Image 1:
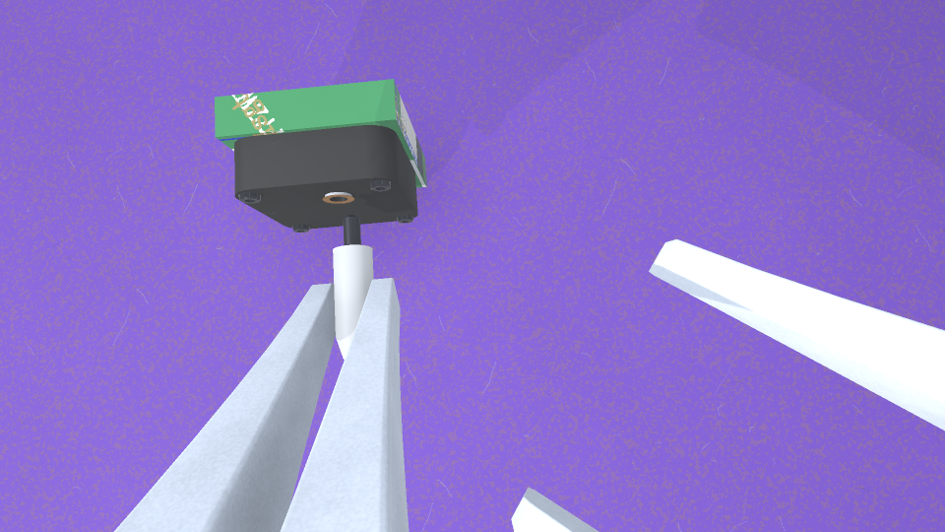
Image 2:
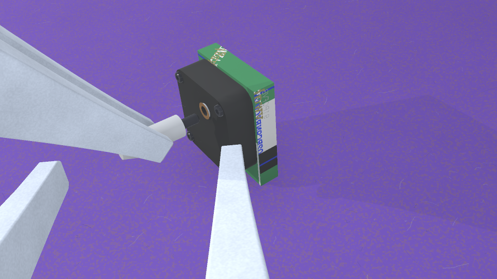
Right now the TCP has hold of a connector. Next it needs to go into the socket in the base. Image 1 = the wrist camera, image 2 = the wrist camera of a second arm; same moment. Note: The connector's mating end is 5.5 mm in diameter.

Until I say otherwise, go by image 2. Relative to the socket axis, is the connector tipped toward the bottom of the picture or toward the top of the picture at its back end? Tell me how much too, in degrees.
1 degree up
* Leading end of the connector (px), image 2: [197, 117]
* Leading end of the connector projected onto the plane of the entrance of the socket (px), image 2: [208, 112]
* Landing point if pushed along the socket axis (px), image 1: [350, 196]
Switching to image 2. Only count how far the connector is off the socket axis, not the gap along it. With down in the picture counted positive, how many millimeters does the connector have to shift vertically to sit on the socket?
-1.7 mm
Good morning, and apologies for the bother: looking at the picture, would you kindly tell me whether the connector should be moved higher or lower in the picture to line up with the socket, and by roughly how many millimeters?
Higher, by 1.7 mm
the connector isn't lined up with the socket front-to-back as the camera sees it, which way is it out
forward, toward the camera
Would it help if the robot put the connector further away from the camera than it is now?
Yes
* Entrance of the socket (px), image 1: [338, 199]
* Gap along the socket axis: 6.7 mm
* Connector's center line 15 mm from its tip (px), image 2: [173, 128]
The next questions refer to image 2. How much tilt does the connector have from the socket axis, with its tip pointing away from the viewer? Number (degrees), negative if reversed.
+1
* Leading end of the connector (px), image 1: [351, 216]
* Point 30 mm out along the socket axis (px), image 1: [342, 289]
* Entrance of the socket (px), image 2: [204, 110]
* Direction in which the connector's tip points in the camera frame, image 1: [-0.08, -0.98, 0.18]
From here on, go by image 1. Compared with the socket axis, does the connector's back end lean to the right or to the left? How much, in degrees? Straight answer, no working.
0 degrees
